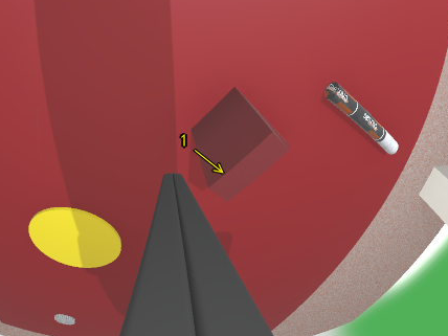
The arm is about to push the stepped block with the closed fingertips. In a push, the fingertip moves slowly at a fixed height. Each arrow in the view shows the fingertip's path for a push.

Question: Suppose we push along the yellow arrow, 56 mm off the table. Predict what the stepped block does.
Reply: It slides, and turns counterclockwise by about 20° (seen from above).
